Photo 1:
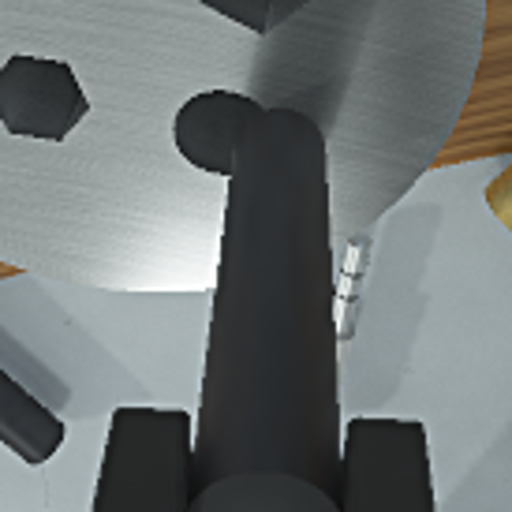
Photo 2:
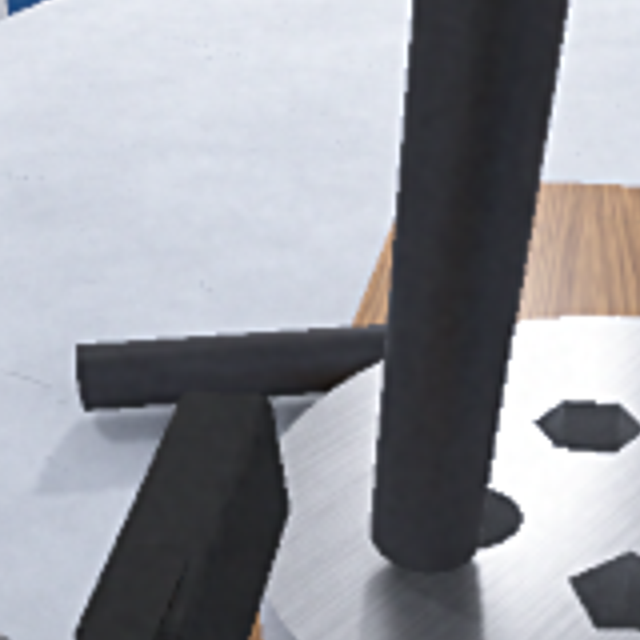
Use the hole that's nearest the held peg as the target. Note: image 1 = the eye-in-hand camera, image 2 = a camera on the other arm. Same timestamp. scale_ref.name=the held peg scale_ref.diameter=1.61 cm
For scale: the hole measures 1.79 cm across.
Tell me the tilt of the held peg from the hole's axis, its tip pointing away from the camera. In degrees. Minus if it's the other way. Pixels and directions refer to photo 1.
10
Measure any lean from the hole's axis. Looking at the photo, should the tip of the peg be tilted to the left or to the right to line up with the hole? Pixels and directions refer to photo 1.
To the right.
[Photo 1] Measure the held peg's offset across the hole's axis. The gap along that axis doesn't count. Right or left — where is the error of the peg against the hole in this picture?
Right
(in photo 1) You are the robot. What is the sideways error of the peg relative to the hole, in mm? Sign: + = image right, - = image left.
+10.3 mm
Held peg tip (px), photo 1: (279, 150)
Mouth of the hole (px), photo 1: (223, 133)
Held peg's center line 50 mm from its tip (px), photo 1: (273, 296)
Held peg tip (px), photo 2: (425, 533)
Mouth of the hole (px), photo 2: (464, 516)
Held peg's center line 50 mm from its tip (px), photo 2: (463, 224)
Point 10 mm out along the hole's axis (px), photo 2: (464, 460)
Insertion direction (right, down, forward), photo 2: [-0.03, 0.81, 0.58]
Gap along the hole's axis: 3.1 mm
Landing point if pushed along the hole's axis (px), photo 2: (426, 550)
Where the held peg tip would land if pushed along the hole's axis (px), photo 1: (280, 141)
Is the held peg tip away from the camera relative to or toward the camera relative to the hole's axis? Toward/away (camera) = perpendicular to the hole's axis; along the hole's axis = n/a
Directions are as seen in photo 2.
Toward
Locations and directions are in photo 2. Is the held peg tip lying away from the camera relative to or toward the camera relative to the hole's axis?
Toward
